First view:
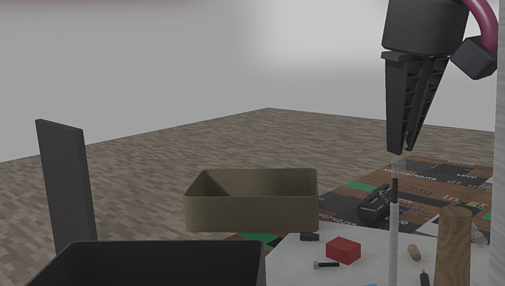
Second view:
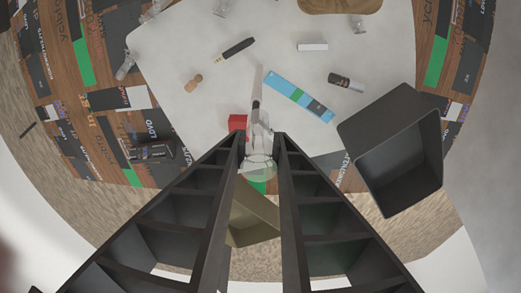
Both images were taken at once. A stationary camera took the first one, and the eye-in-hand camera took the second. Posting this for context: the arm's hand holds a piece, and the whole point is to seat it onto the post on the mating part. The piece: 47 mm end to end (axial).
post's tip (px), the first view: (395, 178)
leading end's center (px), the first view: (398, 176)
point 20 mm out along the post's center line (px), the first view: (395, 159)
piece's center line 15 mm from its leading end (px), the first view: (398, 162)
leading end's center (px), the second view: (258, 117)
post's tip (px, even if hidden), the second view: (254, 121)
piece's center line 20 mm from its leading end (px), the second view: (258, 135)
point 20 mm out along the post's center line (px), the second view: (253, 138)
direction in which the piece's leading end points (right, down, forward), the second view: [0.00, -0.61, 0.79]
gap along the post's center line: 3.7 mm
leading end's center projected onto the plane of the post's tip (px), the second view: (258, 115)
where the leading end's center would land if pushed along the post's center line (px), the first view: (398, 179)
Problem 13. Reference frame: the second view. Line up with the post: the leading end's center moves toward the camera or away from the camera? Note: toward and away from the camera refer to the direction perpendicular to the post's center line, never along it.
away
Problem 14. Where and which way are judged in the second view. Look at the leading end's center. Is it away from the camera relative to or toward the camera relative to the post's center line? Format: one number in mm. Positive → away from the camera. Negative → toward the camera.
-4.7
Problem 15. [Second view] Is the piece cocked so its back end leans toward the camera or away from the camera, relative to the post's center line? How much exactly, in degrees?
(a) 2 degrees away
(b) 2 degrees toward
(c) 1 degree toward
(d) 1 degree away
b
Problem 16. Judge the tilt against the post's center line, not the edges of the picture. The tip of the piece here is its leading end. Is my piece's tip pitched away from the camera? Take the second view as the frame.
Yes.
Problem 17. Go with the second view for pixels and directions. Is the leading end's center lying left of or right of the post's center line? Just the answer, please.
right
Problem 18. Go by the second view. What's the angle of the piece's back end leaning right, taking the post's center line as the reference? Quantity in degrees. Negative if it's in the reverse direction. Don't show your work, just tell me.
+2
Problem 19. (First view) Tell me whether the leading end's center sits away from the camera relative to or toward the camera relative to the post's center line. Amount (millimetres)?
4.4 mm toward
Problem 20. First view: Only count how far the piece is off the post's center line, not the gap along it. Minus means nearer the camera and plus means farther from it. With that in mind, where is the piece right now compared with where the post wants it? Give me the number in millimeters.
-4.4 mm
